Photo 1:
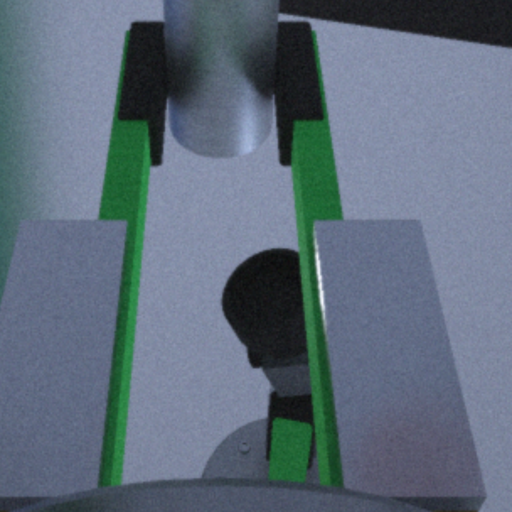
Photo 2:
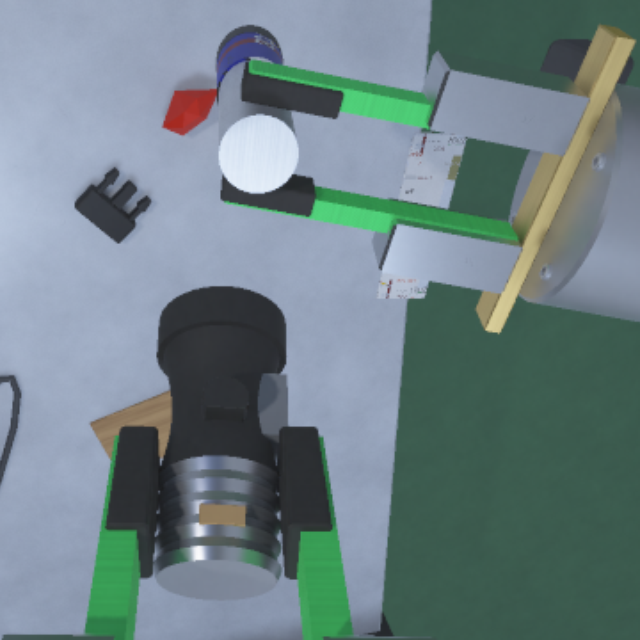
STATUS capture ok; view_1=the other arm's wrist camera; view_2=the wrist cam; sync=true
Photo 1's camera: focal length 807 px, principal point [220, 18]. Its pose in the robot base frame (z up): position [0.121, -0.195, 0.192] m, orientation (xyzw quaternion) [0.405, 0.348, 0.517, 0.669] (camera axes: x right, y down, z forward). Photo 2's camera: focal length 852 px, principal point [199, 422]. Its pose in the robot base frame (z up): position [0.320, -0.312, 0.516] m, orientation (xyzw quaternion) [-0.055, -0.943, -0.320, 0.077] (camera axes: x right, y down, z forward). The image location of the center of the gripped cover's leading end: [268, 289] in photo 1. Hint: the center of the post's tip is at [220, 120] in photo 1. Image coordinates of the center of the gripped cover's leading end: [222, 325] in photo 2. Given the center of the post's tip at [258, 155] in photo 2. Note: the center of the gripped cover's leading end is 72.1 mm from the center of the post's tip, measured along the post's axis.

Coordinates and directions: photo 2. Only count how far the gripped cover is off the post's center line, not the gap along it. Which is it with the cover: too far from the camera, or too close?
Too far from the camera, 10.9 mm.
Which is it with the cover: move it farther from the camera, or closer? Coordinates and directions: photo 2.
Move it closer to the camera, 10.9 mm.
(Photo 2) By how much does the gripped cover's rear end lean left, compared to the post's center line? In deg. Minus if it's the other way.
+2
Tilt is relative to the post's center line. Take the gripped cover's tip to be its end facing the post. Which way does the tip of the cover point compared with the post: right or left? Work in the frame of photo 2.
Right
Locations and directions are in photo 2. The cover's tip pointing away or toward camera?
toward
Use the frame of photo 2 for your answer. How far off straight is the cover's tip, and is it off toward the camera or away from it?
22°, toward the camera
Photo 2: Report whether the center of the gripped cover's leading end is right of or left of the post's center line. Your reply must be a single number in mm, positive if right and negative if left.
-11.1
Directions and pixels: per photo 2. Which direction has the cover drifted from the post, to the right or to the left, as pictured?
It has drifted to the left.
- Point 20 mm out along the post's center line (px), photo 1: [220, 183]
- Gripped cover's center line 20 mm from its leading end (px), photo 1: [291, 330]
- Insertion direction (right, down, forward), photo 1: [0.00, -0.80, -0.60]
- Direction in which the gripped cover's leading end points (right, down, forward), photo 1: [-0.37, -0.77, -0.51]
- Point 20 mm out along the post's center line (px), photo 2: [261, 183]
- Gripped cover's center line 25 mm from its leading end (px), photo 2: [220, 422]
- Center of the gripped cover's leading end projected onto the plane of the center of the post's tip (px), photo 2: [221, 194]
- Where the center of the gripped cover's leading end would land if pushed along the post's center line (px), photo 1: [280, 95]
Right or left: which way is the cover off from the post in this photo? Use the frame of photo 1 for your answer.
It's off to the right.
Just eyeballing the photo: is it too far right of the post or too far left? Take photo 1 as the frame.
It's too far right.
